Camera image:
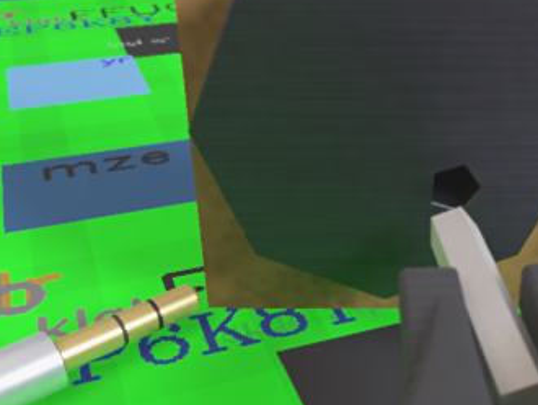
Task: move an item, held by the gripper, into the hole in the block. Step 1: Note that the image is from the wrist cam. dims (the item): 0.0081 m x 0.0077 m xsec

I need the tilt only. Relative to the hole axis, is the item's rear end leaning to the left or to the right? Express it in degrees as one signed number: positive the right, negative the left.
+5
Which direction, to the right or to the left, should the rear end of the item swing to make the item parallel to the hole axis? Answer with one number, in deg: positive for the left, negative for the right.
+5
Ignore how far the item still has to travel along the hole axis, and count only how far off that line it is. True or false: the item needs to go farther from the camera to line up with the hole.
False
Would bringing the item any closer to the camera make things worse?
No
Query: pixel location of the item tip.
[451, 228]
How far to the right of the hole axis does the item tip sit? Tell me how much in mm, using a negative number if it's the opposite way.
-2.1
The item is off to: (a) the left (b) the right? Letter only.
a
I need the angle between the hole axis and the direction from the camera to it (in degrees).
28 degrees
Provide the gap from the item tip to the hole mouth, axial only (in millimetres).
7.4 mm
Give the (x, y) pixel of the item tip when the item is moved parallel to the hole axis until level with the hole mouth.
[446, 207]
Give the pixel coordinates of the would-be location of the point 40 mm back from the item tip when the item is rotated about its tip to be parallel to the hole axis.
[491, 392]
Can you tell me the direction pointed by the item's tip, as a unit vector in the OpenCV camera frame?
[-0.09, -0.53, 0.84]
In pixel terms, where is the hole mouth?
[454, 188]
